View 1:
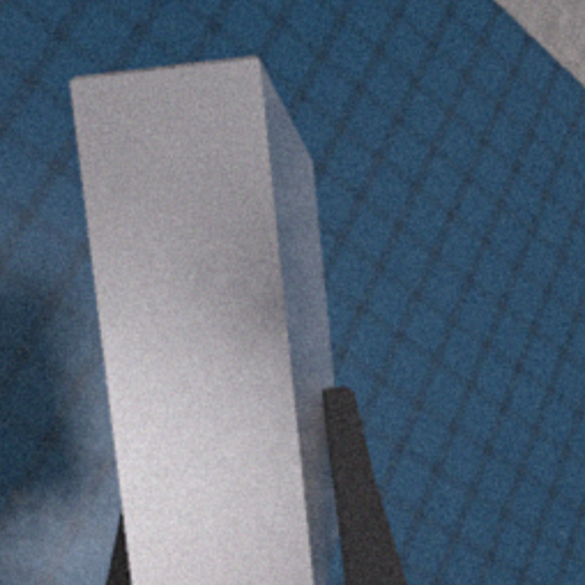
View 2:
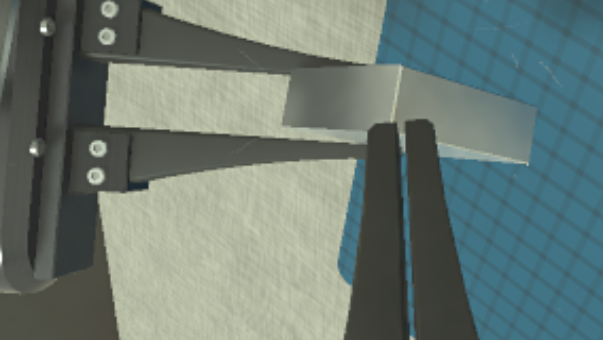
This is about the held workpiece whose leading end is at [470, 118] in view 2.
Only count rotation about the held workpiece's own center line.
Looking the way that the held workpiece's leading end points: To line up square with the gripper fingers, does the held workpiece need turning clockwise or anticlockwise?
clockwise
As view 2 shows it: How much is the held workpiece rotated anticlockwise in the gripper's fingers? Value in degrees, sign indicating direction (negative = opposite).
-7
